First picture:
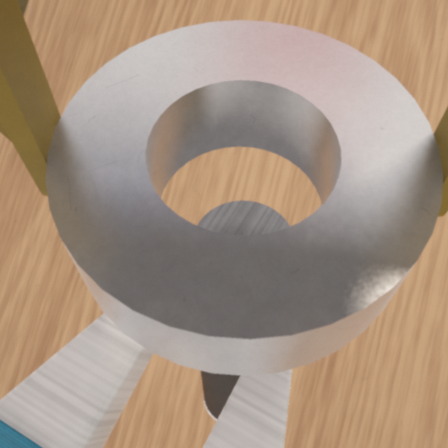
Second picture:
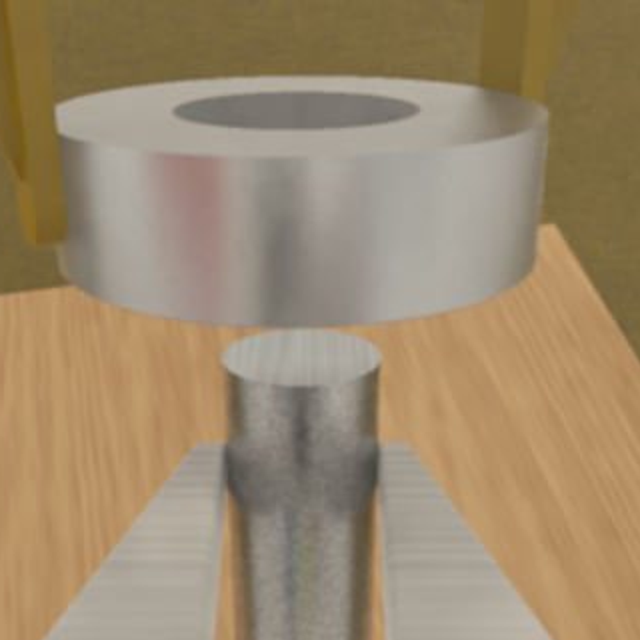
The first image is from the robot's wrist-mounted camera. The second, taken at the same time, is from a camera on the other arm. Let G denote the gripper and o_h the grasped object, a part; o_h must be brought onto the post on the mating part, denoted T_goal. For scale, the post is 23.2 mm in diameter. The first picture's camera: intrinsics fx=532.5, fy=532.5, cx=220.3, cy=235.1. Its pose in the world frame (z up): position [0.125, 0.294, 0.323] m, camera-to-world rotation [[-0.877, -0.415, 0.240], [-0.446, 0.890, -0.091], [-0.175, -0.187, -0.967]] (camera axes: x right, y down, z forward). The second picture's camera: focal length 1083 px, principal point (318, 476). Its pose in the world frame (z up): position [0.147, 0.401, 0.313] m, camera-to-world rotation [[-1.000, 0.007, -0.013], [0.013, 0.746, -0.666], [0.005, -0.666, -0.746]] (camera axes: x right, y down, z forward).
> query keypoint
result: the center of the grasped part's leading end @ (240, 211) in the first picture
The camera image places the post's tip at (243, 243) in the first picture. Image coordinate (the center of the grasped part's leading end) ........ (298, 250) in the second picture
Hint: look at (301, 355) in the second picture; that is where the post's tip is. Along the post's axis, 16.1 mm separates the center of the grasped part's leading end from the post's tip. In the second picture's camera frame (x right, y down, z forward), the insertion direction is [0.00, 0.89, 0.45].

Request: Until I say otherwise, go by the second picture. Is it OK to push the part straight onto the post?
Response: Yes. It's lined up and straight, so push it straight on.
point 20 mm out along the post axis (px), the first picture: (247, 193)
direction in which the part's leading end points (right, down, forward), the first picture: [0.01, 0.50, 0.87]
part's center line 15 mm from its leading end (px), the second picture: (296, 138)
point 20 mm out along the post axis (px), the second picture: (300, 219)
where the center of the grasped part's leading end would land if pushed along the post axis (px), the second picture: (299, 360)
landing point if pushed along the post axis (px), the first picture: (238, 250)

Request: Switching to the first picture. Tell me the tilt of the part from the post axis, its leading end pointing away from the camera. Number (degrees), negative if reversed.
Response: 0

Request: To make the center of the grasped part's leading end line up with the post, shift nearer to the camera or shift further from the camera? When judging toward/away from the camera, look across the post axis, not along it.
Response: further
